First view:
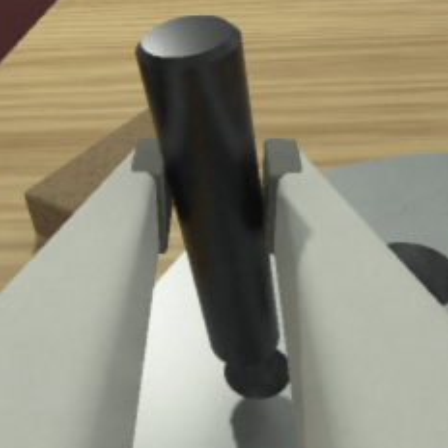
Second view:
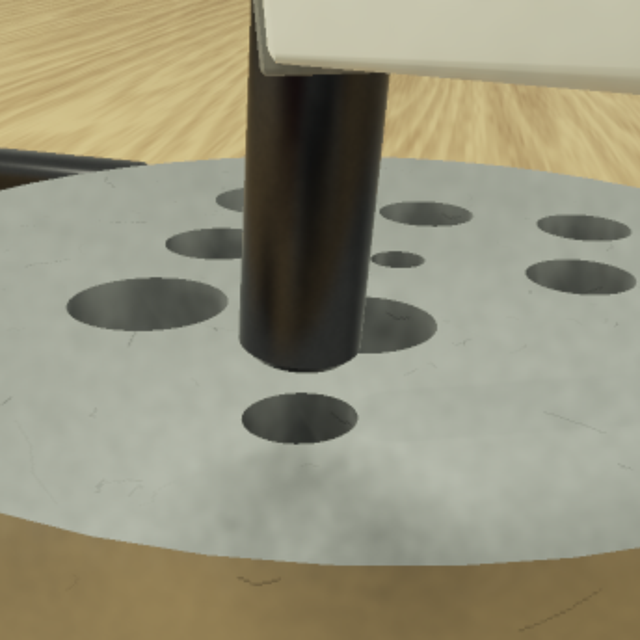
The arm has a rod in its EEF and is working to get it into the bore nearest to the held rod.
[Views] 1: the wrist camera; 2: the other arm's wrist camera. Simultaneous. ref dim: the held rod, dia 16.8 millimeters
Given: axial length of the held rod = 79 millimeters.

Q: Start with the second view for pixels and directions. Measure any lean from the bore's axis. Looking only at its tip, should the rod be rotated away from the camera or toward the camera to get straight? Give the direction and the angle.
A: Toward the camera, 5.1°

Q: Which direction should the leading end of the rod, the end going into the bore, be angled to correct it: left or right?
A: right

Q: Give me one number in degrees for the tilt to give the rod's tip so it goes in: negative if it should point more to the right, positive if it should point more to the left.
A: -4.7°

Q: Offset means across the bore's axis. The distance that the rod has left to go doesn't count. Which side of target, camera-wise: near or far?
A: Near.

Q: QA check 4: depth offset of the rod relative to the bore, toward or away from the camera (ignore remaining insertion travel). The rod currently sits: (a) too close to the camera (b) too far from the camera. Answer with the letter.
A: a

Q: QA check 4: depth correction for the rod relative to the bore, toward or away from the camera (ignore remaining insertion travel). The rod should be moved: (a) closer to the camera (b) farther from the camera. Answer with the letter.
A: b
